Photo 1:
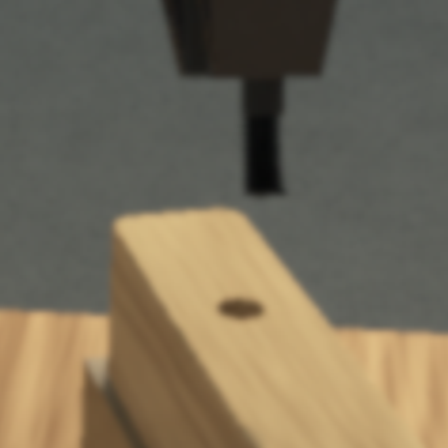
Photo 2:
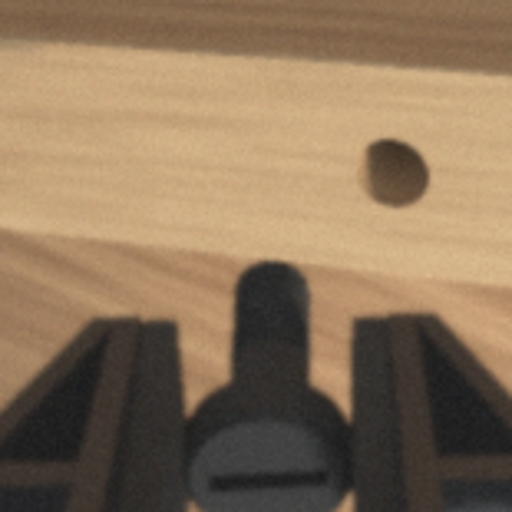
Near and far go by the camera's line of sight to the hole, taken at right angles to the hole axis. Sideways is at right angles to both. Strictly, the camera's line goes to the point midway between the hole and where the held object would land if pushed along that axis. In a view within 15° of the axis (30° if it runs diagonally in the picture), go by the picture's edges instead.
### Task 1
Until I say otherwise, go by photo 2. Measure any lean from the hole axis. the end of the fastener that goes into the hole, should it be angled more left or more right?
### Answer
right
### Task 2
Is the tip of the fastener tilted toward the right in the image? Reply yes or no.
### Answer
no
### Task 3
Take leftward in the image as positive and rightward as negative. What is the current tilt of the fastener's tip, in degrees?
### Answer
16°
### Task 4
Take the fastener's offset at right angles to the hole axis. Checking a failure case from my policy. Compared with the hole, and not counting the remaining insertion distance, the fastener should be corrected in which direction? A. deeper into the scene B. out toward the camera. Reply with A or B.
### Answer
B
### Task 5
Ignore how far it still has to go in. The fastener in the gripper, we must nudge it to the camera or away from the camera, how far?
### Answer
To the camera, 3.2 mm.
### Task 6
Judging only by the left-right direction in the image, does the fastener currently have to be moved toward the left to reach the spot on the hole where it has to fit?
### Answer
No
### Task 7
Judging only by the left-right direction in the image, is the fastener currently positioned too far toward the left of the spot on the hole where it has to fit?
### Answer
Yes
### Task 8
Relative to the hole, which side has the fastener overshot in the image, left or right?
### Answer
Left
